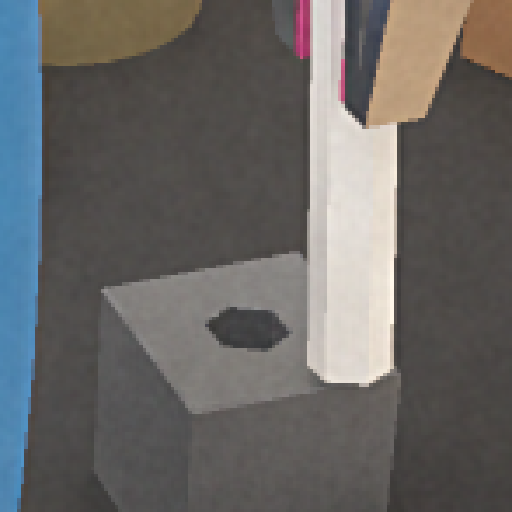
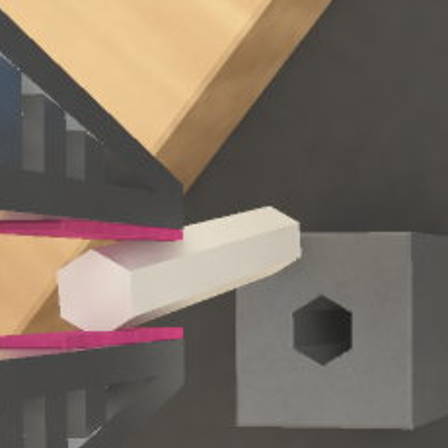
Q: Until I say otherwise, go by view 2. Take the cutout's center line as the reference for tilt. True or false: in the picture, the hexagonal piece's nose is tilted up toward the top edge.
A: True
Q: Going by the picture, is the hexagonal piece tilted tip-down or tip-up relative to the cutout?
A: tip-up
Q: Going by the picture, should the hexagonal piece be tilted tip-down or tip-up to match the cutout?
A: tip-down
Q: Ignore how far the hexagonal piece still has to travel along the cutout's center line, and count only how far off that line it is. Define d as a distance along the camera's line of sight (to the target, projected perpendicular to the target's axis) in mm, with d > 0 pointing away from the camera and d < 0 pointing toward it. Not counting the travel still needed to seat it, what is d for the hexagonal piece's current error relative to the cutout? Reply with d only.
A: 5.2
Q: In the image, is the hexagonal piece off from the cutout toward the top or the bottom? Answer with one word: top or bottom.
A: top
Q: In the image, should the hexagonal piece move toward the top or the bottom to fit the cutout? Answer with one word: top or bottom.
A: bottom
